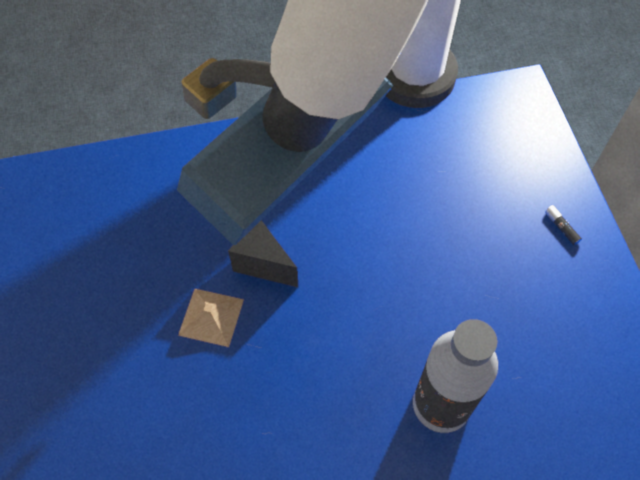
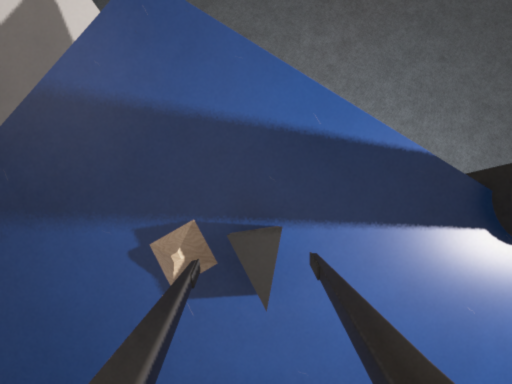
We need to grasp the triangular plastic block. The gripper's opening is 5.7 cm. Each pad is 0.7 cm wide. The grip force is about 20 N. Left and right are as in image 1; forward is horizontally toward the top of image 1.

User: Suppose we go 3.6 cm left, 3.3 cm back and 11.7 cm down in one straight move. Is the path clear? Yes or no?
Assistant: No
